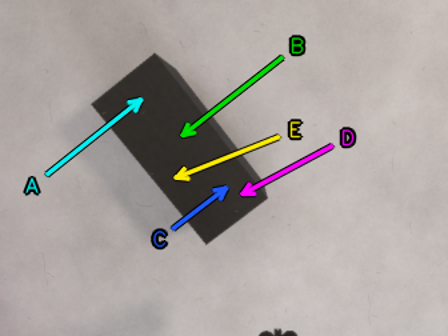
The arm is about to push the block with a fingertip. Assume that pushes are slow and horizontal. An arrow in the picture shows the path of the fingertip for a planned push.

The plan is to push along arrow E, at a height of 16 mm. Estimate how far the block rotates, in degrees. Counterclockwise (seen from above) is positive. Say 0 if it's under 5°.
-54
